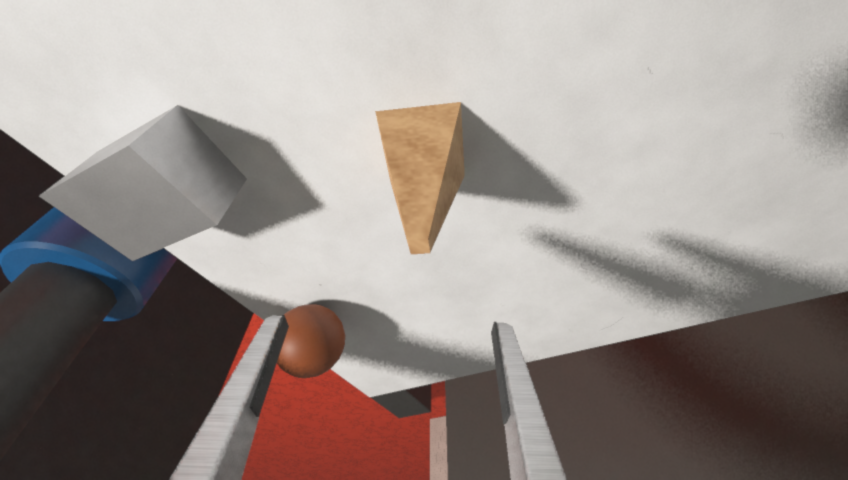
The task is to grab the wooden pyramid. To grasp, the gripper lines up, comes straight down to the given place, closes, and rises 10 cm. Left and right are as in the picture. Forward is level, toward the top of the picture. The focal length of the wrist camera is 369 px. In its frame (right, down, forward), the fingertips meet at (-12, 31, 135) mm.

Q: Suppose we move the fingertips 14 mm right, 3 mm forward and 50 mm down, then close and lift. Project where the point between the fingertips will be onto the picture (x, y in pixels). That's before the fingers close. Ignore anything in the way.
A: (430, 227)

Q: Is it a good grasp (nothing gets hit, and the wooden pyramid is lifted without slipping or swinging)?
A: Yes.

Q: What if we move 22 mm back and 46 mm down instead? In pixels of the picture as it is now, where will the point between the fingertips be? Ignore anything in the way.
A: (400, 269)

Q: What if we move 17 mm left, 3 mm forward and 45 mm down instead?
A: (359, 234)
